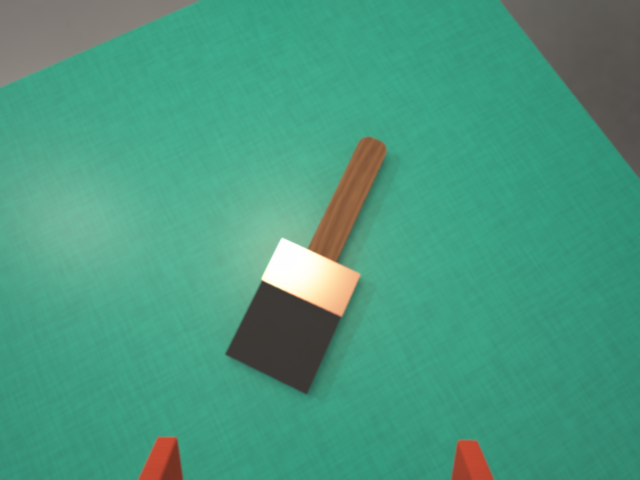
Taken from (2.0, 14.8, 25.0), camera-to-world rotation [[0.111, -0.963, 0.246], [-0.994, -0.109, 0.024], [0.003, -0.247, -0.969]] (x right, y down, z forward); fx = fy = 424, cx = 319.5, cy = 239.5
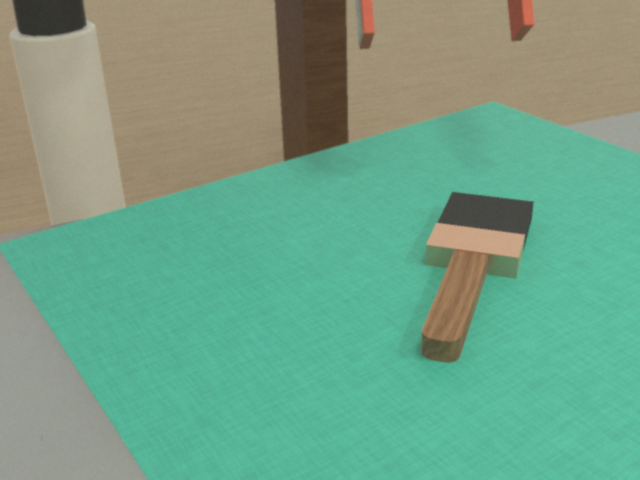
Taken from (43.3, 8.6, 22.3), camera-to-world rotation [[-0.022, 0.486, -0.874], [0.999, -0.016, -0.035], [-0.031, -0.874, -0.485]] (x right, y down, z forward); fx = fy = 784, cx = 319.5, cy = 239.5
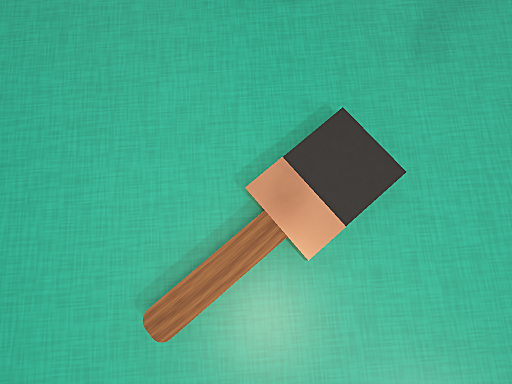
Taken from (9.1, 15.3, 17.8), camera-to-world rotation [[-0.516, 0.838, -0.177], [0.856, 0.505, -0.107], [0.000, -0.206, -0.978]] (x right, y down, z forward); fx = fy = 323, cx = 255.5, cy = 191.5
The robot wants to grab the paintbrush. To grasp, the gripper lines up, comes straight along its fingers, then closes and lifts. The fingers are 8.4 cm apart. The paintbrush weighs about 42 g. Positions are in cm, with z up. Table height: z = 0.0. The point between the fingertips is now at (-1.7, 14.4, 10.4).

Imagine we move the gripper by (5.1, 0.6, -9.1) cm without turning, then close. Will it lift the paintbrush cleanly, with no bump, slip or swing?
No.

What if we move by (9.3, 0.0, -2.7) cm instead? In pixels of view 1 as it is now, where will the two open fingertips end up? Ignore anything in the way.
(243, 211) and (440, 213)

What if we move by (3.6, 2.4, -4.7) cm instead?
(178, 343) and (368, 345)

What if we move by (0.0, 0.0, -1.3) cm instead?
(195, 456) and (441, 459)

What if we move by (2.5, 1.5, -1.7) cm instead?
(170, 373) and (399, 376)

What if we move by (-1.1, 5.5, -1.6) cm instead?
(35, 470) and (278, 472)

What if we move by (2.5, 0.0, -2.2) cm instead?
(213, 377) and (436, 379)
